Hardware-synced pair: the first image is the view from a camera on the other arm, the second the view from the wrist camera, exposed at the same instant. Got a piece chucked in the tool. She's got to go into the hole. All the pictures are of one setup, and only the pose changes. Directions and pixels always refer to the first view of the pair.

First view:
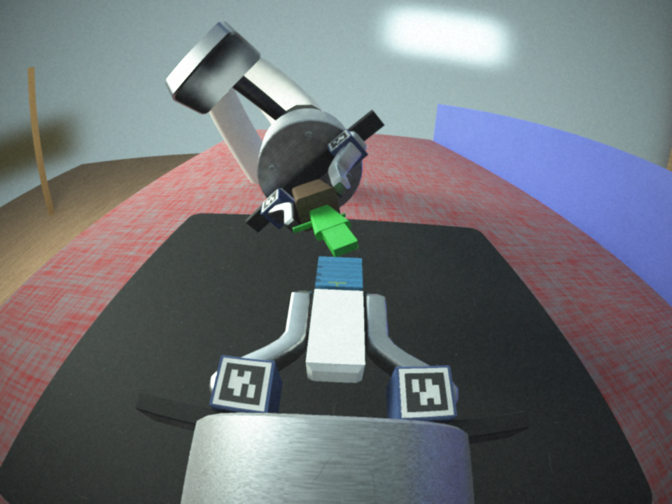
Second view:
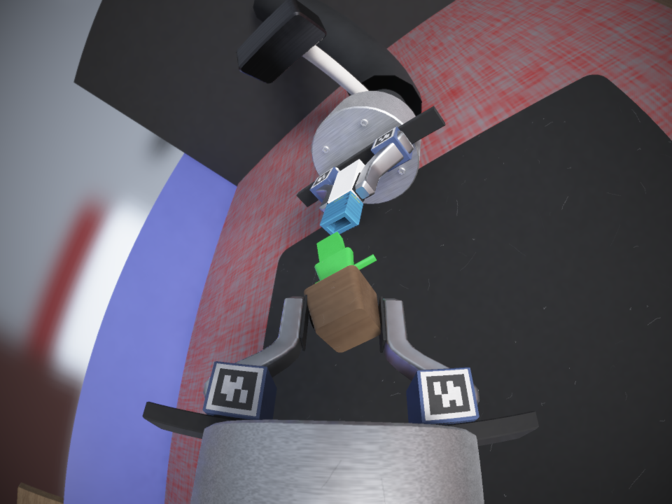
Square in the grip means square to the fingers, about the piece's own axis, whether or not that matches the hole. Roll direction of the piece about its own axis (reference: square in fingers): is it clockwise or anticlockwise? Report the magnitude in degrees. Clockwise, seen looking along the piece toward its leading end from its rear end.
Anticlockwise, 30°
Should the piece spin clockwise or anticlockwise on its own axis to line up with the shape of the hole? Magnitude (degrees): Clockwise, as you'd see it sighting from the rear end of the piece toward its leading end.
Anticlockwise, 11°
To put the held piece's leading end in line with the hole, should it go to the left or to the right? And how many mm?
Left, 2.5 mm
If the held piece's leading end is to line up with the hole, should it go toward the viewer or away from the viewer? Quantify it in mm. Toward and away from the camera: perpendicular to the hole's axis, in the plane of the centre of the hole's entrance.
Away, 1.0 mm
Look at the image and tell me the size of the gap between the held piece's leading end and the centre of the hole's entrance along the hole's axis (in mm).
10.2 mm

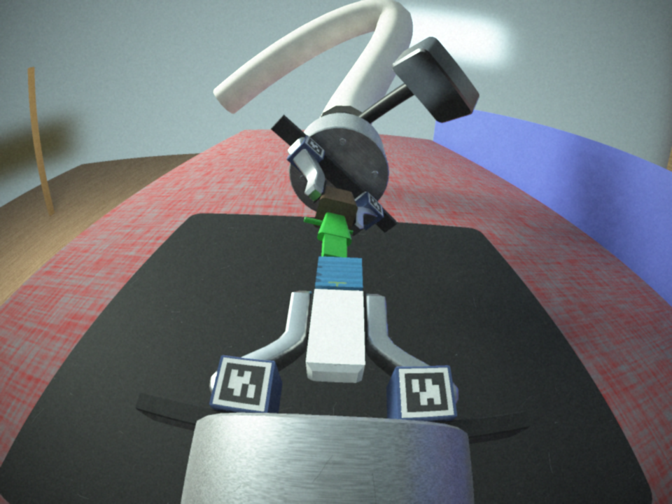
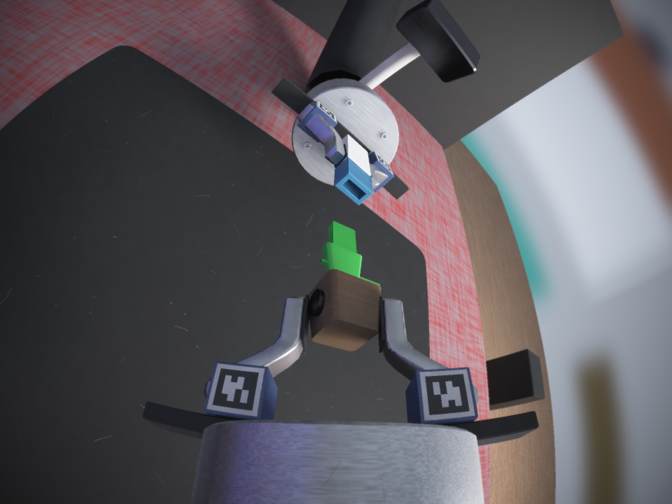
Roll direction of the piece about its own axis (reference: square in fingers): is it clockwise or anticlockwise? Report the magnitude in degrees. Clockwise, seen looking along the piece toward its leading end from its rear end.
Clockwise, 30°
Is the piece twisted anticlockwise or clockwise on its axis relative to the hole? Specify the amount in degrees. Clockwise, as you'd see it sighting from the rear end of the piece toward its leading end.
Anticlockwise, 14°
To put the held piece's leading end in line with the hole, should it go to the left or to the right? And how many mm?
Right, 2.8 mm
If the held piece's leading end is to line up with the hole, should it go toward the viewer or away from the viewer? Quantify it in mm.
Toward, 11.4 mm
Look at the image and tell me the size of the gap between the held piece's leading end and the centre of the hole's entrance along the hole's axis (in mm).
17.7 mm

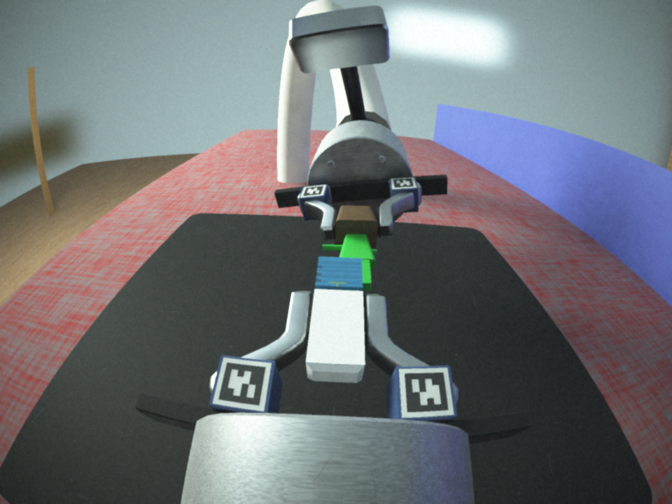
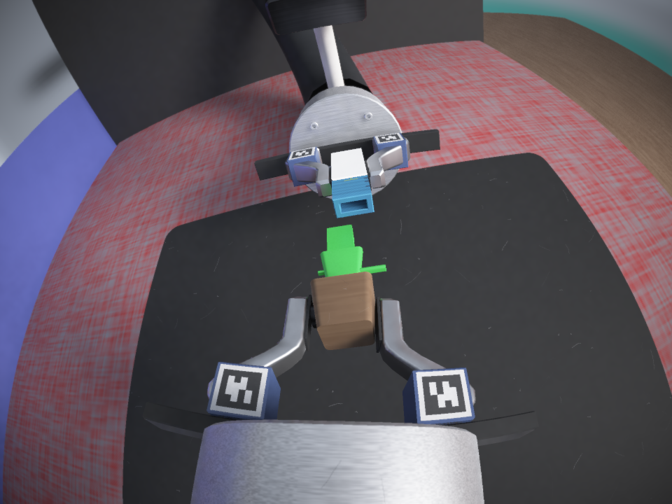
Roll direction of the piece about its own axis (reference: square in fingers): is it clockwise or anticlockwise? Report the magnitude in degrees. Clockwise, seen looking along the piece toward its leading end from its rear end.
Anticlockwise, 10°
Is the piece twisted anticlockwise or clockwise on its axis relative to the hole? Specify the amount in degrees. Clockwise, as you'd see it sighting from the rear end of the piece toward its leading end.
Clockwise, 1°
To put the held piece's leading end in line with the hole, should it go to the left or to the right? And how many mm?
Left, 7.7 mm
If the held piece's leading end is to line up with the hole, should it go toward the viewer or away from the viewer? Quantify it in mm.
Toward, 12.0 mm
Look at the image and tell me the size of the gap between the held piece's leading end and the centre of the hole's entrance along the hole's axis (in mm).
0.2 mm

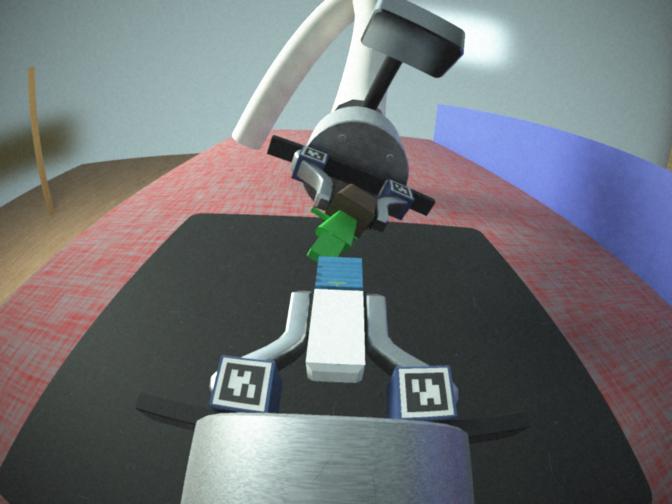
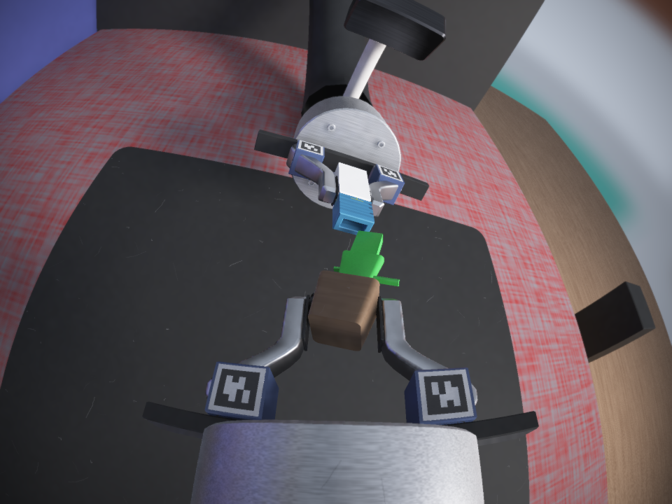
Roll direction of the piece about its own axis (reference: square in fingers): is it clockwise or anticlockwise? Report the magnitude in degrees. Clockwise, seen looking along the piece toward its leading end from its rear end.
Anticlockwise, 4°
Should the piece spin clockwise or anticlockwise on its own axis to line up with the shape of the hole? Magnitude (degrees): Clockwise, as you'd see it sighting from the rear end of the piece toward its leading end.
Clockwise, 24°
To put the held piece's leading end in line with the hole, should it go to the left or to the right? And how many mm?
Right, 8.5 mm
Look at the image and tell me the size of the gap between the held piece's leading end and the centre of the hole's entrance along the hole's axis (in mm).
3.7 mm
